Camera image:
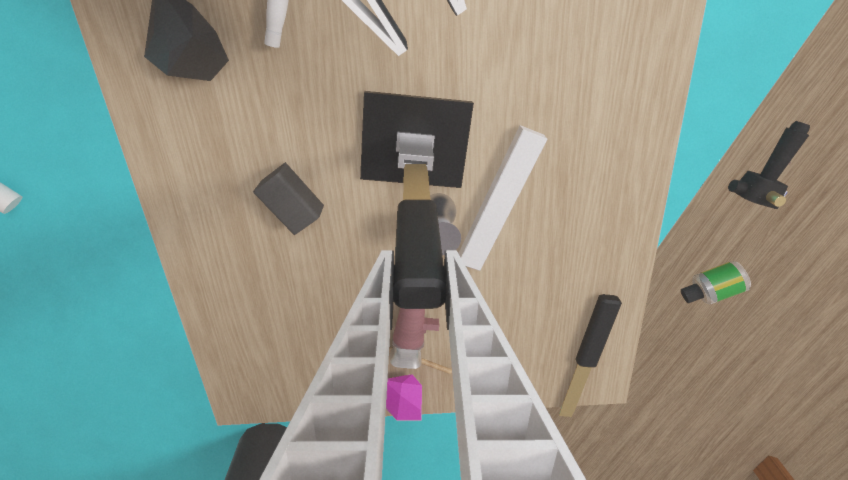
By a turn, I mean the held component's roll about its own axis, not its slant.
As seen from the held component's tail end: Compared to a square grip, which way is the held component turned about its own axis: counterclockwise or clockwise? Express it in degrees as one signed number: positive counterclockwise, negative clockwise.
0

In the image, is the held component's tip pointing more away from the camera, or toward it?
Away
